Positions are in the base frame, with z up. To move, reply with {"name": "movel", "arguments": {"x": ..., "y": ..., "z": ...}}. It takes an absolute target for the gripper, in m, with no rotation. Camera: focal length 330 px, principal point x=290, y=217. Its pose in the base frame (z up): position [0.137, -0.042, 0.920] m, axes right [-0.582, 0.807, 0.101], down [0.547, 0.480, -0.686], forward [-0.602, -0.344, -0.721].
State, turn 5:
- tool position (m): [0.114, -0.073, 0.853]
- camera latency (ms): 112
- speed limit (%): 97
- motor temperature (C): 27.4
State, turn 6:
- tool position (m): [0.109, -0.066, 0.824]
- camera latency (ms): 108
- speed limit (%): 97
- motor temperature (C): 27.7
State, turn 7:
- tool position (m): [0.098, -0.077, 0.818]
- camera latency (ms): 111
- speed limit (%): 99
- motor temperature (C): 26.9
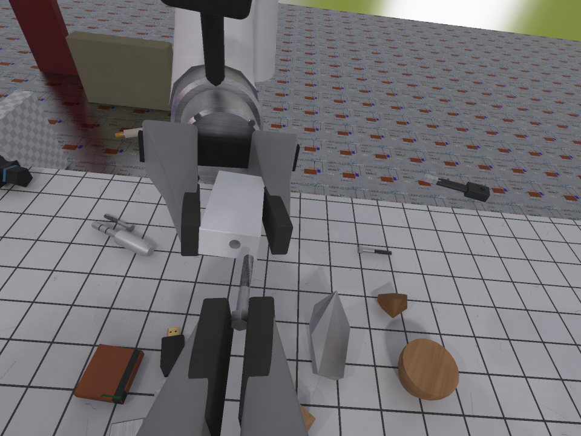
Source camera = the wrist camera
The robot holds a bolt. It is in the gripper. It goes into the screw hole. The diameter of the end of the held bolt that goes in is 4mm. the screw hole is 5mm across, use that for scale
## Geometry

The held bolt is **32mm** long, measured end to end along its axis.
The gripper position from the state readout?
[0.098, -0.077, 0.818]

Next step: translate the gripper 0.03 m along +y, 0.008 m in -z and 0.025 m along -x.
{"name": "movel", "arguments": {"x": 0.073, "y": -0.047, "z": 0.810}}

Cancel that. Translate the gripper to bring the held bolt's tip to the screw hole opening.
{"name": "movel", "arguments": {"x": 0.094, "y": -0.089, "z": 0.813}}
